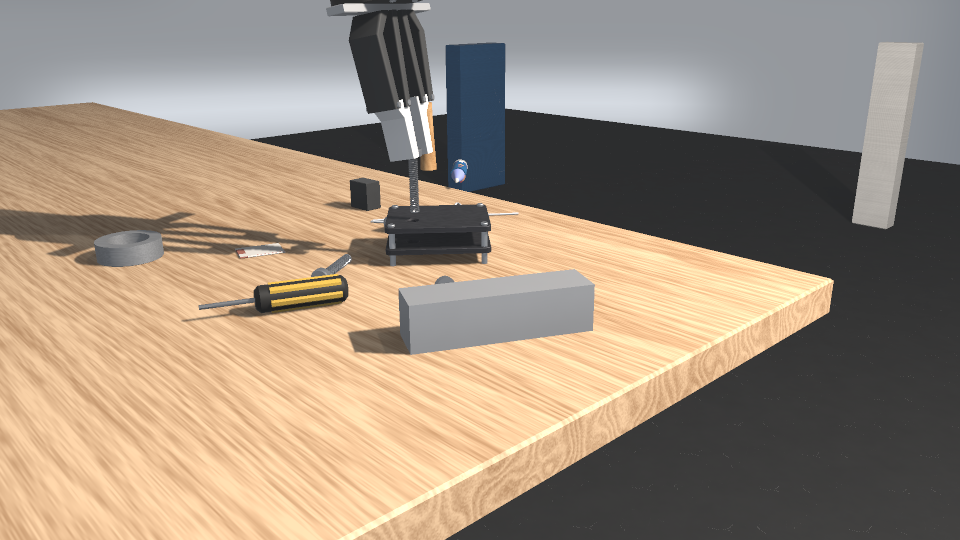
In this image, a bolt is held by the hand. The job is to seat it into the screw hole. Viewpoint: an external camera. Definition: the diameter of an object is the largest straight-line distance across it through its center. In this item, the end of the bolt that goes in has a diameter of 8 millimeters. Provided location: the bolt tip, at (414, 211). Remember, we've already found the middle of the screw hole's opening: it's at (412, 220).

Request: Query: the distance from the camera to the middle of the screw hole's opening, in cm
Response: 65.7 cm
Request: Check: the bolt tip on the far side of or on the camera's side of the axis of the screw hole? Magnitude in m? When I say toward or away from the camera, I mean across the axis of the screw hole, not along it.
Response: Unclear from this view: probably between 0.0010 m to the far side and 0.0150 m to the far side. I'd look again from closer, or from another side.
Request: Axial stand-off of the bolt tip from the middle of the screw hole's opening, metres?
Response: 0.0064 m
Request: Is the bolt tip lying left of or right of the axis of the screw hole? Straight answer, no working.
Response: Right
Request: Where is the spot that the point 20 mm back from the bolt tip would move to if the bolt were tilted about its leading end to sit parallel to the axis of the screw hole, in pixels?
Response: (413, 188)
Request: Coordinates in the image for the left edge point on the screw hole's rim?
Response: (406, 220)
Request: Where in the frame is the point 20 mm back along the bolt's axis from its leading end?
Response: (413, 188)
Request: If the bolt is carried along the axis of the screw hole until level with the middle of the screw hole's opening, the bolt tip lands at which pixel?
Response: (415, 219)
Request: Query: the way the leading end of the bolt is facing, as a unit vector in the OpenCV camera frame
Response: [0.01, 0.95, 0.32]
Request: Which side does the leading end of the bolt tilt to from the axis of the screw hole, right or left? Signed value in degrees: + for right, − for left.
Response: 0
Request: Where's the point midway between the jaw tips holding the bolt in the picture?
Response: (411, 156)
